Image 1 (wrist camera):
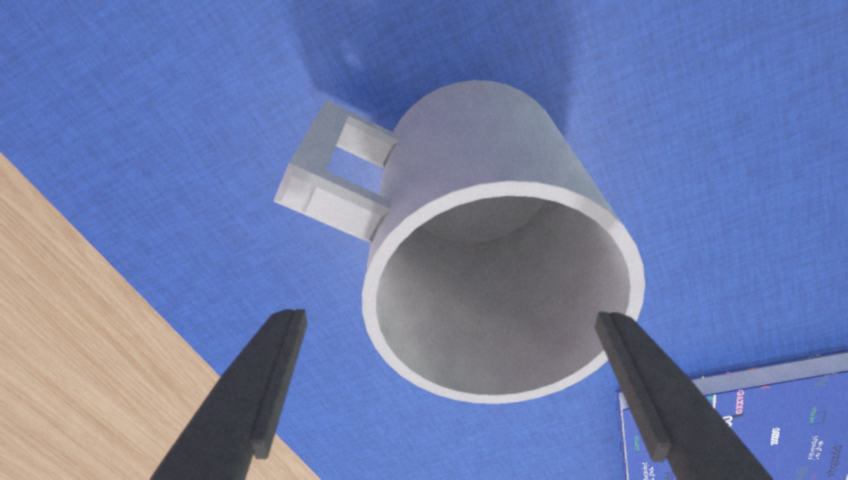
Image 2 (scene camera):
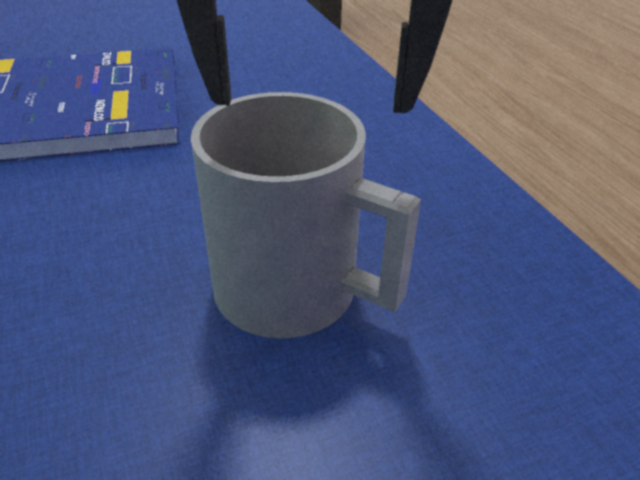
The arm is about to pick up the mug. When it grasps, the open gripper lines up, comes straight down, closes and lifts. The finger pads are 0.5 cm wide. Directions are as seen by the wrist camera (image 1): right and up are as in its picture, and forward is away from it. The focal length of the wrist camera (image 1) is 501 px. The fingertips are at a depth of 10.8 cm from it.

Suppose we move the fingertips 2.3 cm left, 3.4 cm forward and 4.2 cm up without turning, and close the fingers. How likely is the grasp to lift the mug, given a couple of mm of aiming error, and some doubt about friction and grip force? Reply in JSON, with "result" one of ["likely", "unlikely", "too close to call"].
{"result": "too close to call"}
